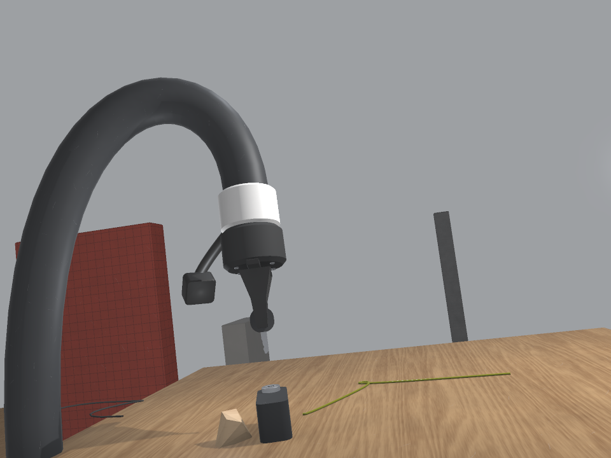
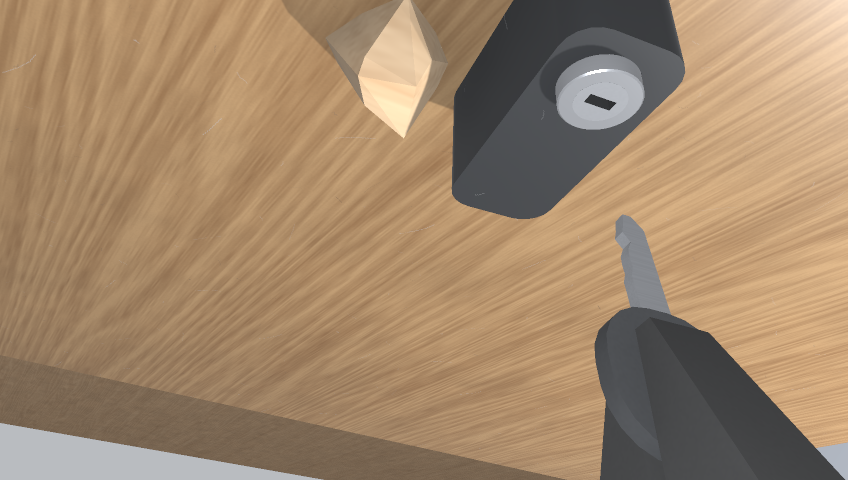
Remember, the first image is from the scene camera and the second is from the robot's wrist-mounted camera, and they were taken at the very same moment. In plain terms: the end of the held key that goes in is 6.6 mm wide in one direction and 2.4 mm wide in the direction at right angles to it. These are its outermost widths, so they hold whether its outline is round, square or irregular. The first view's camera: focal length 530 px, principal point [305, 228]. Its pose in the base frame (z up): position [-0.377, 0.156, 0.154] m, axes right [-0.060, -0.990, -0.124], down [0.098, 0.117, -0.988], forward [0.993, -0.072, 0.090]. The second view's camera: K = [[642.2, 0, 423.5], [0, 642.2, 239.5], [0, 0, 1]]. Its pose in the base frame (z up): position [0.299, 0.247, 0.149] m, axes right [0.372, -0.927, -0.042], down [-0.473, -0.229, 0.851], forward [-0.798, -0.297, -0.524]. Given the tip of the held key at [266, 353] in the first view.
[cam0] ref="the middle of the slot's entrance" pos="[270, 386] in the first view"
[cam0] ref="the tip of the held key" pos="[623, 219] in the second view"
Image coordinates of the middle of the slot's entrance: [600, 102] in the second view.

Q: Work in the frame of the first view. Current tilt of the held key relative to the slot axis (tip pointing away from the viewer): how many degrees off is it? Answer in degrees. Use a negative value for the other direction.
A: -10
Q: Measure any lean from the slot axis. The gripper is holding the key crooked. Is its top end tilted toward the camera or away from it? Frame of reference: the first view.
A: away
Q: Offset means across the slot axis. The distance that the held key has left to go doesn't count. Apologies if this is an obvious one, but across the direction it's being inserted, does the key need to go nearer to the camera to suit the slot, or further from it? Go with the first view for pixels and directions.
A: nearer
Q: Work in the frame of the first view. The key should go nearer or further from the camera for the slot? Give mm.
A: Nearer, 3.1 mm.
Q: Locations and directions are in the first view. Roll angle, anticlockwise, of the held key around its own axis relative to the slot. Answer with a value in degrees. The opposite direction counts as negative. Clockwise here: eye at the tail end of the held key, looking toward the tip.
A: -1
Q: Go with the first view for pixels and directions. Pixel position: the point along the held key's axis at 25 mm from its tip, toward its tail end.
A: [263, 330]
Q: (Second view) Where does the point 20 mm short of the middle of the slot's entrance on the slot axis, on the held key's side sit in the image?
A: [609, 170]
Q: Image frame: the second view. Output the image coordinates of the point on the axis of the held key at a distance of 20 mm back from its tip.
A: [647, 300]
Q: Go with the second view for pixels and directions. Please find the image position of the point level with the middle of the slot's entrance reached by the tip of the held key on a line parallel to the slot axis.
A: [604, 92]
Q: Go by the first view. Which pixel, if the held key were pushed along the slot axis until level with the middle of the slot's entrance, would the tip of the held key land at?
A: [269, 385]
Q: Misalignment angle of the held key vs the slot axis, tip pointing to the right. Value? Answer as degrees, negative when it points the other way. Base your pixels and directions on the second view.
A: -6
